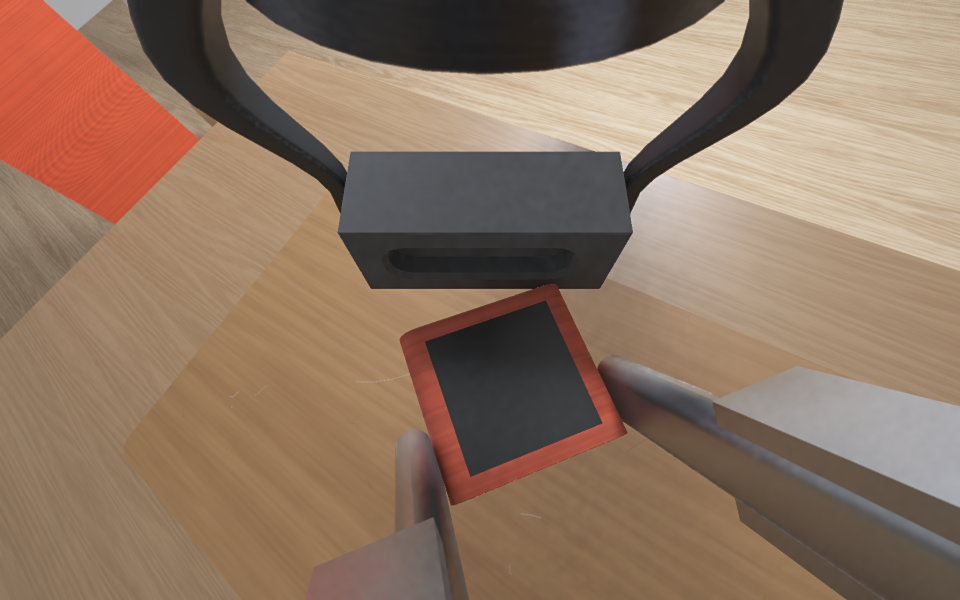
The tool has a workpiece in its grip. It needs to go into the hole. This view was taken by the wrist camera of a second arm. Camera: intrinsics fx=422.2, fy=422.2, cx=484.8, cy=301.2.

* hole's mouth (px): (480, 264)
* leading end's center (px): (480, 314)
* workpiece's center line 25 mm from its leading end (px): (508, 386)
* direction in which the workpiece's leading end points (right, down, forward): [-0.35, -0.87, 0.35]
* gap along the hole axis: 12 mm
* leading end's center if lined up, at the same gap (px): (480, 299)
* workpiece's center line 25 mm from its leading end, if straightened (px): (480, 391)
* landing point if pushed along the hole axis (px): (480, 282)
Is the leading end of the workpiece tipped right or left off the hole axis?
left
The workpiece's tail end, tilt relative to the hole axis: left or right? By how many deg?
20.6 degrees right
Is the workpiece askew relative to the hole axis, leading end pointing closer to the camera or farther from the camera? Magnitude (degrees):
1.0 degrees closer
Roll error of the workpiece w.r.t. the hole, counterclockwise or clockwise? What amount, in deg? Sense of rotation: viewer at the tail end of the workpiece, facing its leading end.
2.2 degrees clockwise
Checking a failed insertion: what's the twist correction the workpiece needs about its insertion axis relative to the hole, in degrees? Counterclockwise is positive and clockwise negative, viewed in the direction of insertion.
2.2°
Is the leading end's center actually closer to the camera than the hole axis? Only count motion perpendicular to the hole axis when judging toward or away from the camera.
no
